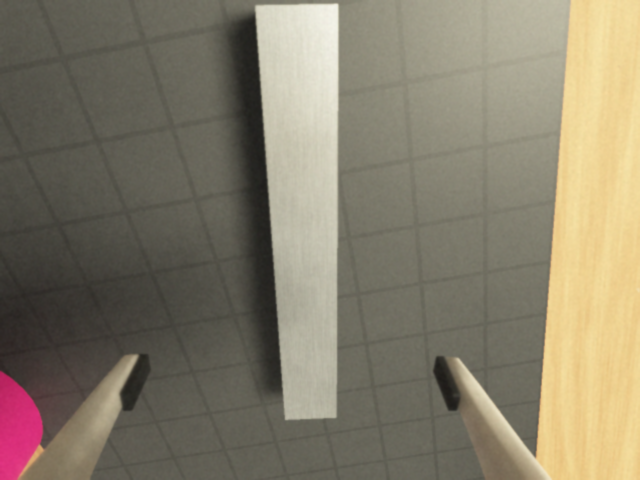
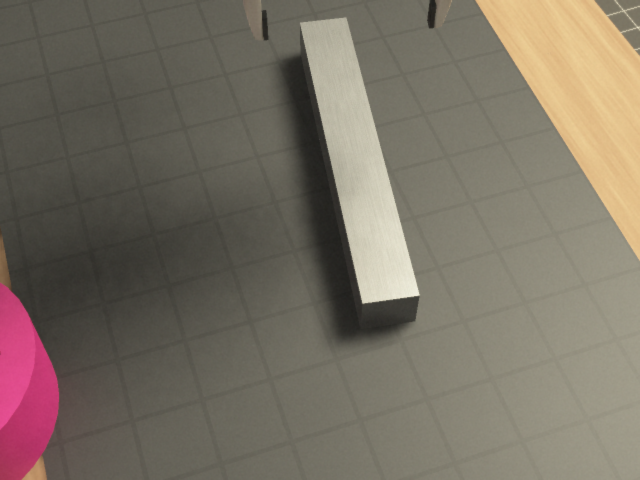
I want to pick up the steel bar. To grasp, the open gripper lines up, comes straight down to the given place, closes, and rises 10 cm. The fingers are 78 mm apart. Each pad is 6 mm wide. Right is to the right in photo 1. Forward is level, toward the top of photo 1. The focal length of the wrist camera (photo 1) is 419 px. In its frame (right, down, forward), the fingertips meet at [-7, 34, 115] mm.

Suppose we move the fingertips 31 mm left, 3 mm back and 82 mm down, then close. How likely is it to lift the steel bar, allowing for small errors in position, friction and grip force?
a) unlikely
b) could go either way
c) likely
a
